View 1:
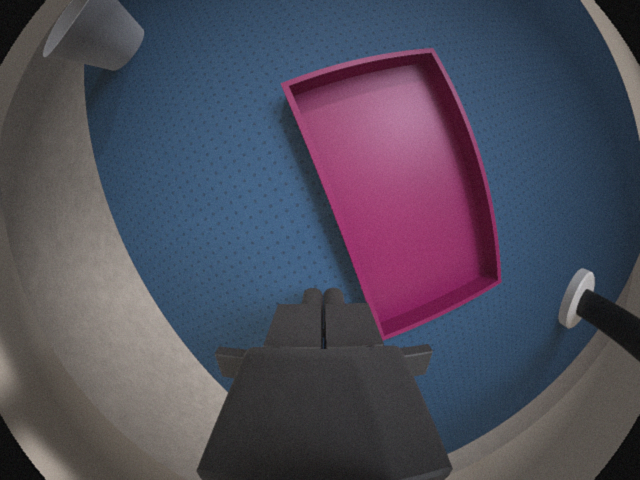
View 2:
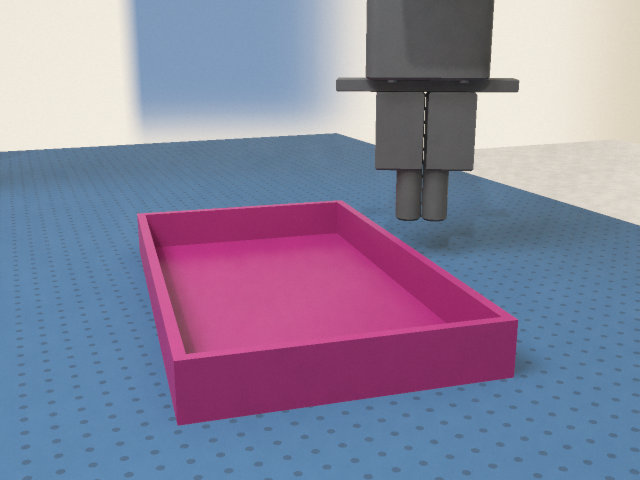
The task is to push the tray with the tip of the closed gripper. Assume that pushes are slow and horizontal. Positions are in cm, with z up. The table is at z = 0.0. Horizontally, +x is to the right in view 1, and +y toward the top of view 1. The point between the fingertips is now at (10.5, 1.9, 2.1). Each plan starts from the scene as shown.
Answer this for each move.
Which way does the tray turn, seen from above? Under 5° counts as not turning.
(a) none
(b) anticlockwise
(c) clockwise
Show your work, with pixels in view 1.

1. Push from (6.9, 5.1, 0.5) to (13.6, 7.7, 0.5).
Center of mass: (411, 190)
Path: (271, 242) to (370, 204)
Looking along the push, its line passes 0.1 cm left of the center of mass.
That leaves almost no lever to turn it.
Answer: a

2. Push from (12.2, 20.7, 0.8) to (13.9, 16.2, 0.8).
Center of mass: (411, 190)
Path: (346, 36) to (373, 85)
Looking along the push, its line passes 0.2 cm left of the center of mass.
That leaves almost no lever to turn it.
Answer: a

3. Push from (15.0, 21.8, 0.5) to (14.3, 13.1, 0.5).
Center of mass: (411, 190)
Path: (381, 32) to (379, 127)
Looking along the push, its line passes 2.6 cm right of the center of mass.
Pushing on the right turns it counterclockwise.
Answer: b

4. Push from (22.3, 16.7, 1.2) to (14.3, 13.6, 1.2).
Center of mass: (411, 190)
Path: (476, 97) to (382, 117)
Looking along the push, its line passes 5.2 cm right of the center of mass.
Pushing on the right turns it counterclockwise.
Answer: b

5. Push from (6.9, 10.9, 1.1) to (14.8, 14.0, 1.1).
Center of mass: (411, 190)
Path: (267, 157) to (388, 113)
Looking along the push, its line passes 5.5 cm left of the center of mass.
Pushing on the left turns it clockwise.
Answer: c

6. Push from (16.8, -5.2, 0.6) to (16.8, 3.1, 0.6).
Center of mass: (411, 190)
Path: (393, 356) to (409, 269)
Looking along the push, its line passes 0.3 cm right of the center of mass.
That leaves almost no lever to turn it.
Answer: a

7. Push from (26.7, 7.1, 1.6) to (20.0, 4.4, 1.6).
Center of mass: (411, 190)
Path: (517, 221) to (454, 254)
Looking along the push, its line passes 5.3 cm left of the center of mass.
Pushing on the left turns it clockwise.
Answer: c

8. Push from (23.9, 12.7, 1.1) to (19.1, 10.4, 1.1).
Center of mass: (411, 190)
Path: (493, 149) to (446, 170)
Looking along the push, its line passes 0.3 cm right of the center of mass.
That leaves almost no lever to turn it.
Answer: a
